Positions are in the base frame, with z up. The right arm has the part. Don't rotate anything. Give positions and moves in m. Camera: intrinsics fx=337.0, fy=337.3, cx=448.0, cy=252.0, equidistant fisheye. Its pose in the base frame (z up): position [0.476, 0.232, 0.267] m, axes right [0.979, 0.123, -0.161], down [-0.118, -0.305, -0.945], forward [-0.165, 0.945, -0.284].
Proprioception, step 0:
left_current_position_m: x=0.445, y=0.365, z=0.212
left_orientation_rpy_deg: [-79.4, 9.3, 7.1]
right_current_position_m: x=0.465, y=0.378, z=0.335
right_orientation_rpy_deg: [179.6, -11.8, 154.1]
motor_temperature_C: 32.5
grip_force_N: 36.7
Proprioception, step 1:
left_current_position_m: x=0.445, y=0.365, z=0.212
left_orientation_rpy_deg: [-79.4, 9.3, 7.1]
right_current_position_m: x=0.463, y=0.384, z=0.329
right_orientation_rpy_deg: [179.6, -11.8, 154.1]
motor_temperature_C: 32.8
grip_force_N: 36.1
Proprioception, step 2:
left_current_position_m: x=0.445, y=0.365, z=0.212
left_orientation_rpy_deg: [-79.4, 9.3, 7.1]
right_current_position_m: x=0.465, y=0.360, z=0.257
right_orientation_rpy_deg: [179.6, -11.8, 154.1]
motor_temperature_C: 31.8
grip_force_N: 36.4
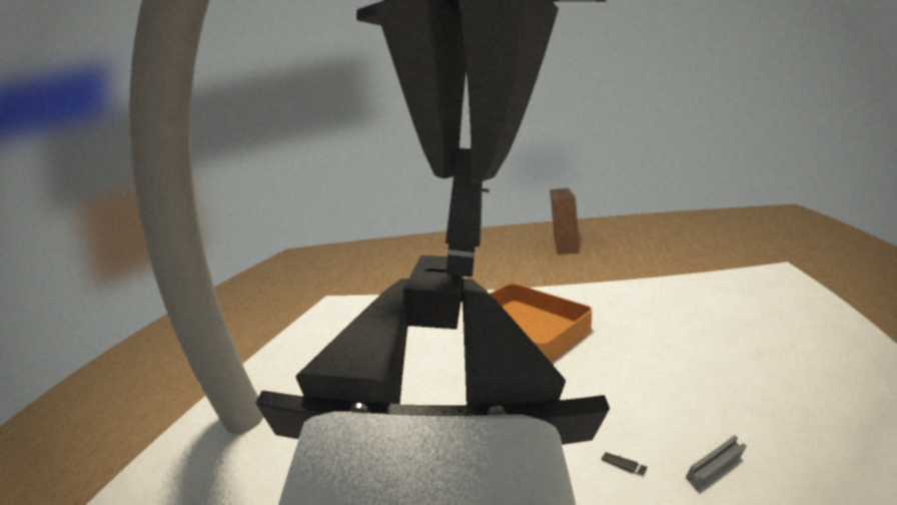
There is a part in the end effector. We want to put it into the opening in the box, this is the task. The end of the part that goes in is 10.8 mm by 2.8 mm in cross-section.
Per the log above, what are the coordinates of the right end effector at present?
x=0.465, y=0.360, z=0.257
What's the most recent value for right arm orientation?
[179.6, -11.8, 154.1]
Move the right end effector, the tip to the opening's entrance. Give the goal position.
x=0.456, y=0.365, z=0.258
